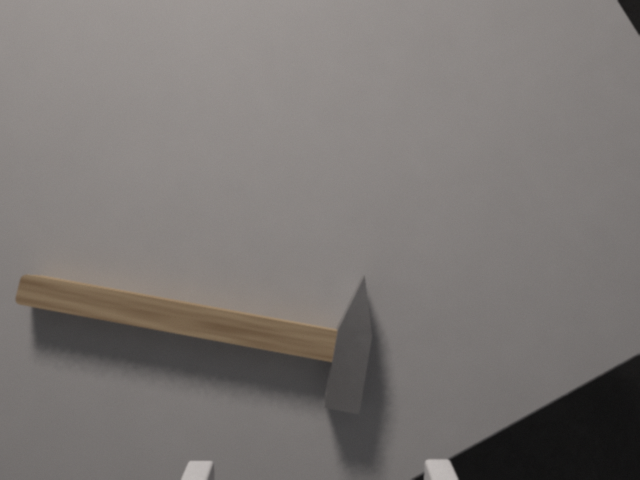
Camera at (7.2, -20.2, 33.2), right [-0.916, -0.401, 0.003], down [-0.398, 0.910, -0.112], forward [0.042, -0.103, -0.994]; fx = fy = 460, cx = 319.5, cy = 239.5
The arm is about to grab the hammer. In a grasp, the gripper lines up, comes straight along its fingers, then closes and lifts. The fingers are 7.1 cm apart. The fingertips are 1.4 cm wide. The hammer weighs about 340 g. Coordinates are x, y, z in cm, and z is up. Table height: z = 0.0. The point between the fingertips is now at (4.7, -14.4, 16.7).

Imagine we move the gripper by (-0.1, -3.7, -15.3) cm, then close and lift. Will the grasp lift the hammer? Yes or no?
No
